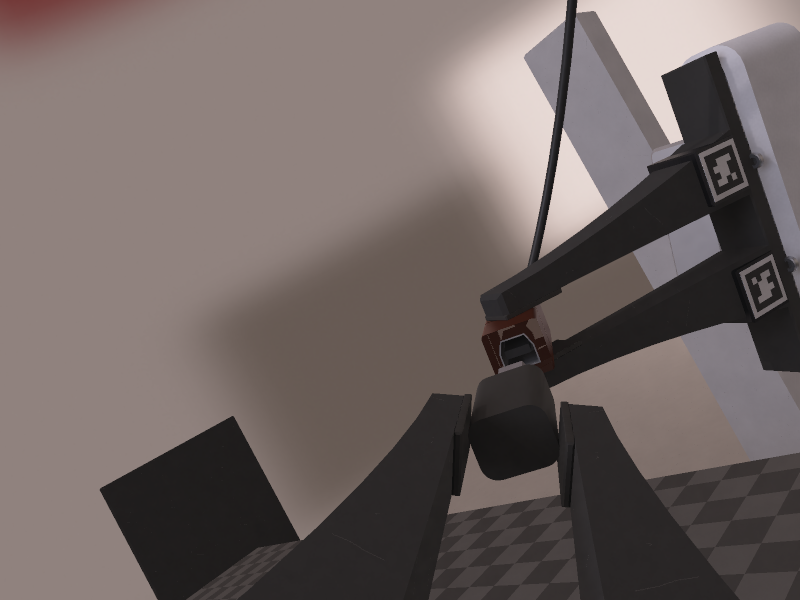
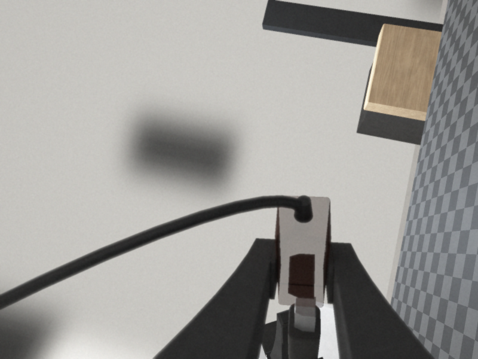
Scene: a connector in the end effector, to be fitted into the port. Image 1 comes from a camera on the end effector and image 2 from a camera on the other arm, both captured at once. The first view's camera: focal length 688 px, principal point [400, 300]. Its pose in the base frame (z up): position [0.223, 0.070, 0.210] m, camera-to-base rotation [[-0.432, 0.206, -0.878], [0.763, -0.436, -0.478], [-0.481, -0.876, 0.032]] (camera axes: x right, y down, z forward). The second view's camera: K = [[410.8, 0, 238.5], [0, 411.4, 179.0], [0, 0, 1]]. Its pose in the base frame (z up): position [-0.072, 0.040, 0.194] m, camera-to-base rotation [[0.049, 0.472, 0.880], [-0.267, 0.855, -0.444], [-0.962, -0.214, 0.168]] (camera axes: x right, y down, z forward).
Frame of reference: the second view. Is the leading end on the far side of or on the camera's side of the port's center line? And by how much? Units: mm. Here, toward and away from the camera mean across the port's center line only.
0.7 mm to the far side
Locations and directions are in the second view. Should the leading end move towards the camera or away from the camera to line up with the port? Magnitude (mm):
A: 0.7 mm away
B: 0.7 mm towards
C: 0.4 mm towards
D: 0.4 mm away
B
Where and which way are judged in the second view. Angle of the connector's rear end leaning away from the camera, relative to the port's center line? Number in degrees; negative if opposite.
0
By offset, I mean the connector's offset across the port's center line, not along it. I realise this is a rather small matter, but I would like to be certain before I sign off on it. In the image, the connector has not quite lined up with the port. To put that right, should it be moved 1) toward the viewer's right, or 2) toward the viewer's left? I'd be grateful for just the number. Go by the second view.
2
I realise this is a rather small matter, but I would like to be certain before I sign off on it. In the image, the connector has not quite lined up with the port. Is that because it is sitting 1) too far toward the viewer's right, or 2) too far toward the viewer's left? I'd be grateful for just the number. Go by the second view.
1
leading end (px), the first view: [516, 378]
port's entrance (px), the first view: [517, 352]
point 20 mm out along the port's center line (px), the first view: [516, 377]
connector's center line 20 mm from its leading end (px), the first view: [514, 409]
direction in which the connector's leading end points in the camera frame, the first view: [0.18, -0.19, 0.97]
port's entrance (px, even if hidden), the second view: [301, 285]
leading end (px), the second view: [305, 306]
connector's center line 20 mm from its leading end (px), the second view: [304, 330]
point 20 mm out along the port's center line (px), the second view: [300, 312]
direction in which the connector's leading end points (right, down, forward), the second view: [-0.09, -0.69, -0.72]
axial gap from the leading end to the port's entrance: 15.9 mm
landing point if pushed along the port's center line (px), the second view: [306, 283]
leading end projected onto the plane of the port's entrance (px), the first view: [517, 359]
